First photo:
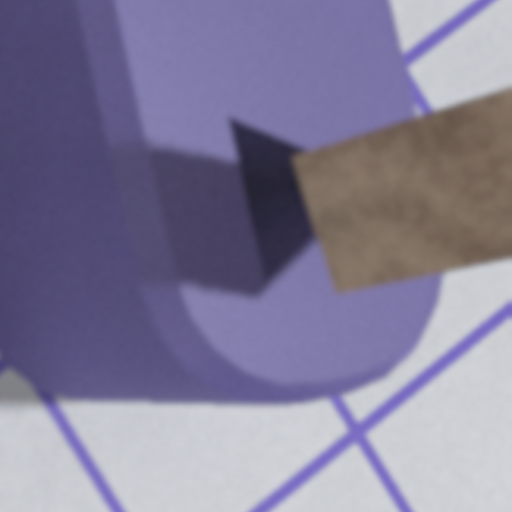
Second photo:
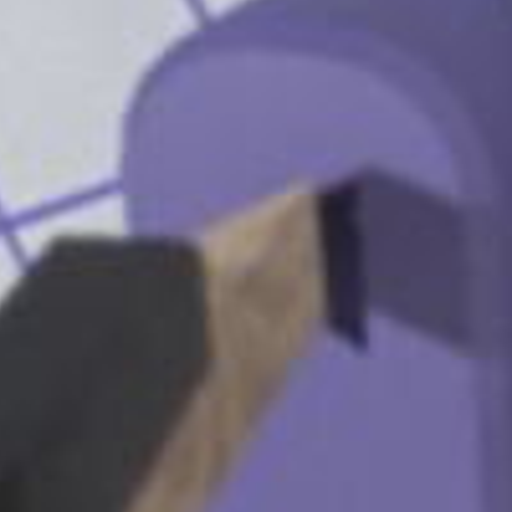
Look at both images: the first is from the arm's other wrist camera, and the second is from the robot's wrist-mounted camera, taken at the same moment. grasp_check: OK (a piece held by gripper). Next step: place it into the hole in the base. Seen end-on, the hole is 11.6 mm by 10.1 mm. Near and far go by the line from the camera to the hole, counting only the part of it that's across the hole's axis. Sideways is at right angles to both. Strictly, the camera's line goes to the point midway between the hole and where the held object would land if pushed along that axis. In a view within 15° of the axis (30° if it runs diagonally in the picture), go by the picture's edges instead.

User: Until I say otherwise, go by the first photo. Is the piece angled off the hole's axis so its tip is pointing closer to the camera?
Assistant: No
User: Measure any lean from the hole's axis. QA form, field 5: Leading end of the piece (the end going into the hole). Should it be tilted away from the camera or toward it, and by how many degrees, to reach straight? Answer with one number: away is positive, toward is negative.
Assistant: -5.2°
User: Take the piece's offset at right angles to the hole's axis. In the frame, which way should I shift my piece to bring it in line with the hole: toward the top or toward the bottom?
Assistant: top
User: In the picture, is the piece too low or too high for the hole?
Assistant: It's too low in the picture.
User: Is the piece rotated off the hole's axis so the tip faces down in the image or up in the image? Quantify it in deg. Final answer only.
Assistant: 7.1° down
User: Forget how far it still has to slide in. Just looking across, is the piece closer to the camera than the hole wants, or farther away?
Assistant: farther away
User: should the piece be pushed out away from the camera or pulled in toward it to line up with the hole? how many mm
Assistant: pulled in toward the camera, 0.8 mm
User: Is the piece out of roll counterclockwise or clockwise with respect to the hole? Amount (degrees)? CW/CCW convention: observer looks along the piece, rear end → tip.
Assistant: 1.9° clockwise
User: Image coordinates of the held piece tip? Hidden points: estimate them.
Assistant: (346, 219)
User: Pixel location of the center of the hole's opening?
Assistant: (288, 191)
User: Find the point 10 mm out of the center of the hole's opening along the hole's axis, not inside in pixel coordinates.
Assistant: (430, 173)
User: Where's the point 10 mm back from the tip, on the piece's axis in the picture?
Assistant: (482, 184)
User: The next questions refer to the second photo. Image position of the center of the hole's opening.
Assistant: (311, 263)
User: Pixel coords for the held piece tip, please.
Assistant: (276, 244)
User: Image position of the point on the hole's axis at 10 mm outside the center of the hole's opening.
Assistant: (238, 327)
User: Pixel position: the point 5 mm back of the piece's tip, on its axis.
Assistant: (247, 286)
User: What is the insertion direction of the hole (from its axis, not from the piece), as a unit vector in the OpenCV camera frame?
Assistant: [0.28, -0.39, 0.88]
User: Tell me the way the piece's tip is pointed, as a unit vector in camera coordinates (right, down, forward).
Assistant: [0.19, -0.51, 0.84]
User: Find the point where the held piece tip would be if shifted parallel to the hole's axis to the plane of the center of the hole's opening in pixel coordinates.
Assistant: (298, 225)
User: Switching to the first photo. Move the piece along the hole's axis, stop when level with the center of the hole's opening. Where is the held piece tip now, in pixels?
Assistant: (303, 224)
